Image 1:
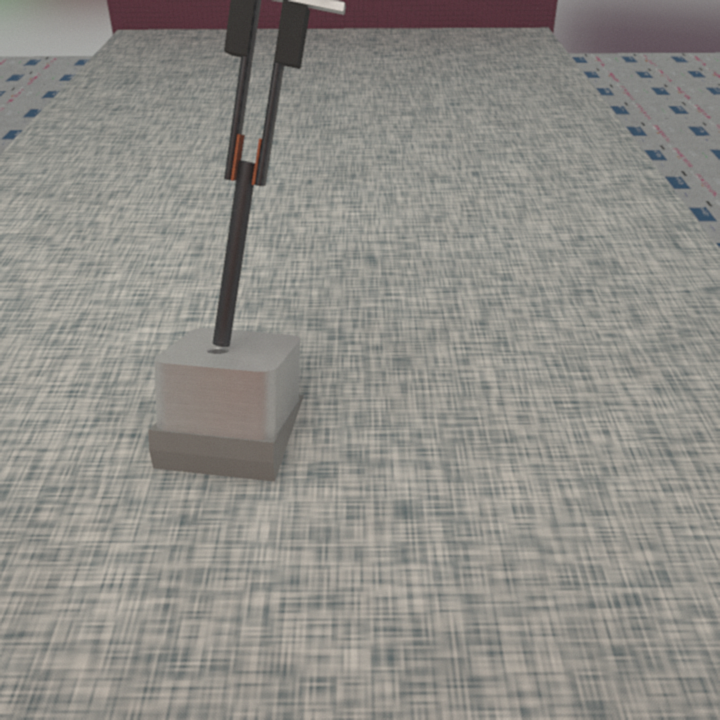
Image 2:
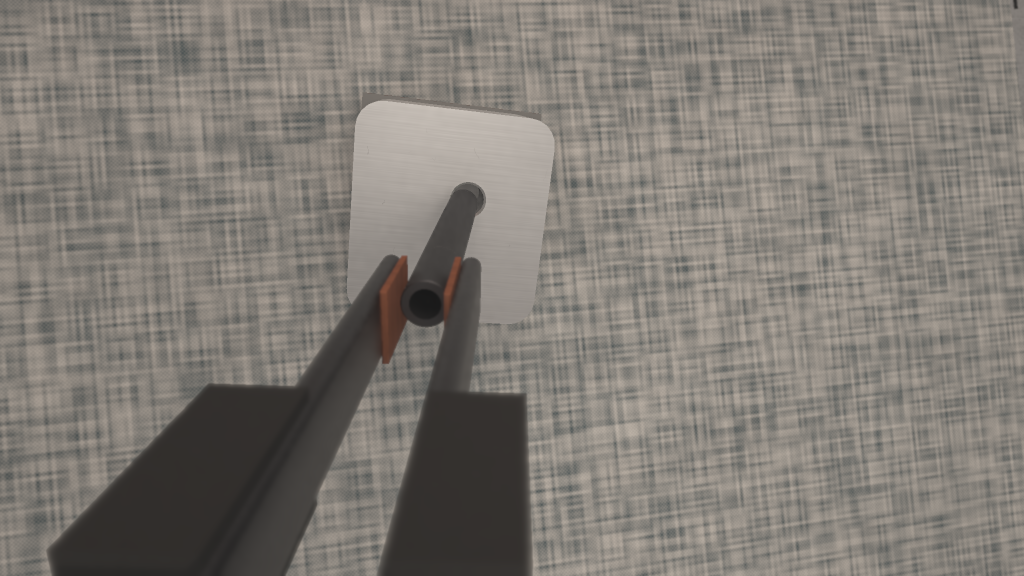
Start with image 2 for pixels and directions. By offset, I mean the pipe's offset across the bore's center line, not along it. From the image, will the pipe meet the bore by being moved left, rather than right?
No
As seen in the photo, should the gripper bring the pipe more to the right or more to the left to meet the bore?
It should bring it more to the right.
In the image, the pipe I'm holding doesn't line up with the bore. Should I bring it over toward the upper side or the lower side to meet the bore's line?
upper
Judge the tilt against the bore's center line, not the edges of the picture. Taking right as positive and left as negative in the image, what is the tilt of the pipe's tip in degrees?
8°
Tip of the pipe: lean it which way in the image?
Left
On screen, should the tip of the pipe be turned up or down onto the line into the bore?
down
